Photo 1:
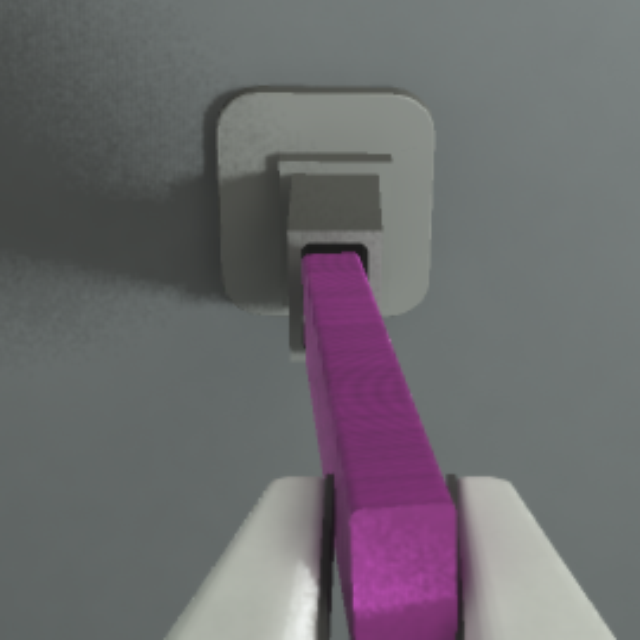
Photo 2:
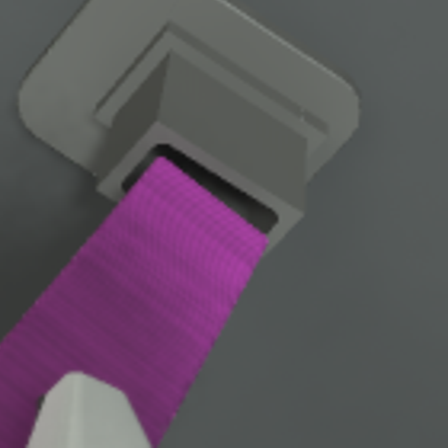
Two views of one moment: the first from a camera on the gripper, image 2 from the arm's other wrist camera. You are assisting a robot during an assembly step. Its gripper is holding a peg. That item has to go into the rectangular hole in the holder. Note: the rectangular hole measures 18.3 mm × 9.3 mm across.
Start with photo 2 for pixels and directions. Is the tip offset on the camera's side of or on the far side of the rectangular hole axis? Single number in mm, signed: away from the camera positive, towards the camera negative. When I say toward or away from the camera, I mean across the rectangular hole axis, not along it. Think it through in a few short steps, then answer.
Photo 2: tip at (196, 219), rectangular hole at (200, 202)
Photo 1: tip at (332, 311), rectangular hole at (334, 299)
Let g be the gap along the axis, d the offset away from photo 2's camera, and s the offset to the right in photo 2
s ≈ -0.2 mm
In photo 2 it looks 2.1 mm out along the axis: 0.56 g + 0.83 d = 2.1
In photo 1 it looks -0.3 mm across the axis (right is positive): -0.87 d + 0.5 s = -0.3
Solving: g = 3.4 mm, d = 0.2 mm
=> 0.2

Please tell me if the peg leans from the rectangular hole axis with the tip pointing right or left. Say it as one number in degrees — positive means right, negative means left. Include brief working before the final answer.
Tip at (196, 219)
30 mm back along its center line: (126, 322)
If it were straight, that would be at (174, 378)
The difference has a component of 55.3 px left
At about 9.85 px/mm, that's 55.3 / 9.85 = 5.6 mm
Its back end leans asin(5.6 / 30) = 11° that way, so its tip points right
=> 11

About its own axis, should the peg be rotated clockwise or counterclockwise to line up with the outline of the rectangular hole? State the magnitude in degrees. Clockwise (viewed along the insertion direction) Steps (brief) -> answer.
Across its tip, its midline runs from (141, 176) to (251, 262)
Matched to the rectangular hole, that would run from (141, 175) to (250, 263)
So it's rolled about 1° counterclockwise
=> Clockwise, 1°

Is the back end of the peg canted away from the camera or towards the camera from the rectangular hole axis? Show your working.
Tip at (196, 219)
30 mm back along its center line: (126, 322)
If it were straight, that would be at (174, 378)
The difference has a component of 41.6 px towards the camera
At about 7.2 px/mm, that's 41.6 / 7.2 = 5.8 mm
Its back end leans asin(5.8 / 30) = 11° that way, so its tip points away from the camera
=> Towards

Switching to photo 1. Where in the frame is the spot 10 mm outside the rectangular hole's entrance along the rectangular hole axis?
(334, 338)

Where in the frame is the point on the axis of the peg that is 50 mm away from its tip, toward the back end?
(370, 464)

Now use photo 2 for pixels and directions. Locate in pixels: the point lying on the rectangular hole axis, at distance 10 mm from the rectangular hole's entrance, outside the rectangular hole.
(193, 249)

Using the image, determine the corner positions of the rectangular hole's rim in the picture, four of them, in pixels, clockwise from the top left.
(160, 138), (283, 216), (238, 263), (116, 187)

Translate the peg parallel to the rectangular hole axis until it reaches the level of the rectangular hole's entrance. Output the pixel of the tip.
(198, 204)

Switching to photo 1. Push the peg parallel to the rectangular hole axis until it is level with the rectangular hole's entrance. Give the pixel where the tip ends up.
(332, 298)
